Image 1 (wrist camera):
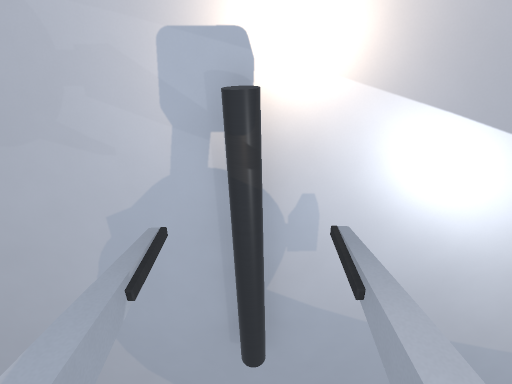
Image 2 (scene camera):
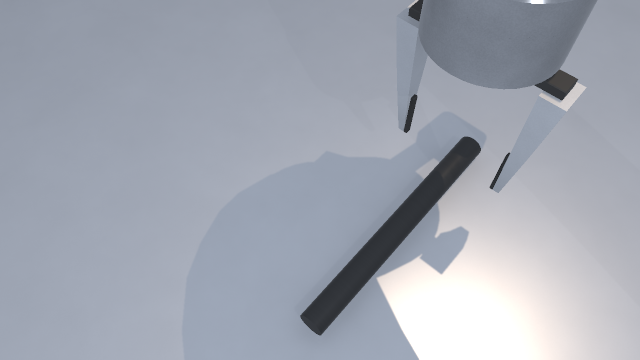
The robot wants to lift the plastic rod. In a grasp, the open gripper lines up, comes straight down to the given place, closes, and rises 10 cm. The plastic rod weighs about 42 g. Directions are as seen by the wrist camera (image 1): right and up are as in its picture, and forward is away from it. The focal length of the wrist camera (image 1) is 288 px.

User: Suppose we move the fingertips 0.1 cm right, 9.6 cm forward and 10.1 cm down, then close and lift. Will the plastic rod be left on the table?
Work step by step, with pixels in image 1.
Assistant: Open fingertips: [209, 349] and [298, 349]
Their height above the table: 0.6 cm
Way in: clear.
The fingers overlap it by 1.1 cm from their tips.
Width at the pads: 1.7 cm
Once gripped, the pads press on it head-on.
Weight: about 42 g
Center of mass: [248, 252], 8.9 cm horizontally from the middle of where it's gripped
The pads can hold that.
Answer: No
